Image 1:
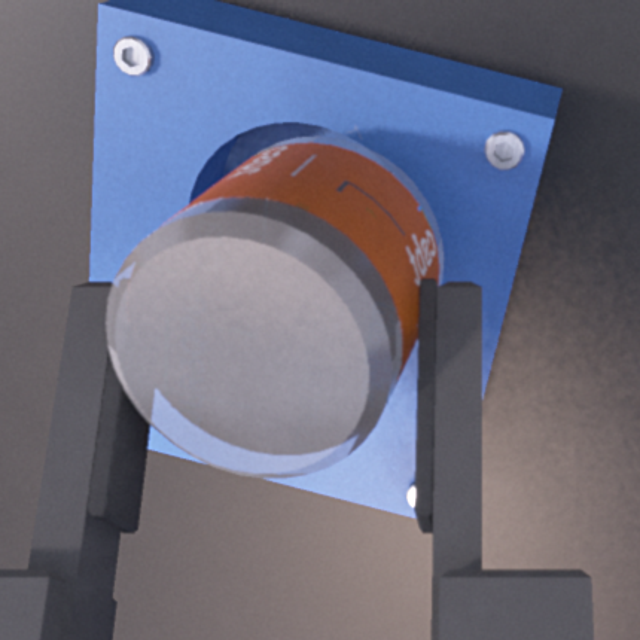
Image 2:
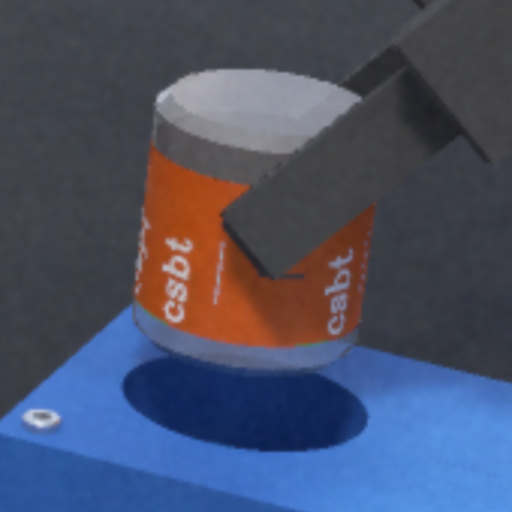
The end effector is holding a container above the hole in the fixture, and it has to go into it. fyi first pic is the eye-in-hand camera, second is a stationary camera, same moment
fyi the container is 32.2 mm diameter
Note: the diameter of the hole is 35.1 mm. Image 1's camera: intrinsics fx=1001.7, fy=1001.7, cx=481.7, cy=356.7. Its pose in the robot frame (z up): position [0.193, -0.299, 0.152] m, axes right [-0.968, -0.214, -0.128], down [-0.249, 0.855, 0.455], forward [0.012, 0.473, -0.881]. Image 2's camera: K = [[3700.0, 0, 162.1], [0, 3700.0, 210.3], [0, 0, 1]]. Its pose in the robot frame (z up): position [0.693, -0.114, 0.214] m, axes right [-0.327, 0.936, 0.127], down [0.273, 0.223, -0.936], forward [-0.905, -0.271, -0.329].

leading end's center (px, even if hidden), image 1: [332, 248]
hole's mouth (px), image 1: [303, 241]
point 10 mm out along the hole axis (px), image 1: [282, 267]
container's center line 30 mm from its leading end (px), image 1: [258, 339]
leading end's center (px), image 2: [242, 337]
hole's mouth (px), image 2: [245, 401]
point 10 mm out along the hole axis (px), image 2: [254, 335]
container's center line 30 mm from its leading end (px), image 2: [267, 139]
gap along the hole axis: 7 mm
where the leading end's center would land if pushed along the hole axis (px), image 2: [236, 382]
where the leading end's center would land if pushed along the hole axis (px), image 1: [344, 231]
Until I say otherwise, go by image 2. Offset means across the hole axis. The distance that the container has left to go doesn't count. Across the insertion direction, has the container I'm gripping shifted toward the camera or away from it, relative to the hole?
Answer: It has shifted away from the camera.
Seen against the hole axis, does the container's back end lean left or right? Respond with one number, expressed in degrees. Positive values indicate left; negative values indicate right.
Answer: 1.1
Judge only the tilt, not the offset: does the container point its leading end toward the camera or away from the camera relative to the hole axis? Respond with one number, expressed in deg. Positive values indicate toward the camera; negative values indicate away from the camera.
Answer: -0.7
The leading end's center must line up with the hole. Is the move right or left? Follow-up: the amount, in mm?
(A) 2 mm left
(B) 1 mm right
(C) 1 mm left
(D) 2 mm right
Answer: D
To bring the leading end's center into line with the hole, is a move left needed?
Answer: no
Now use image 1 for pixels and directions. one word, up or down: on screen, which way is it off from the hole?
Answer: up
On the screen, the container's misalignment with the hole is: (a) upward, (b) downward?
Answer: (a) upward
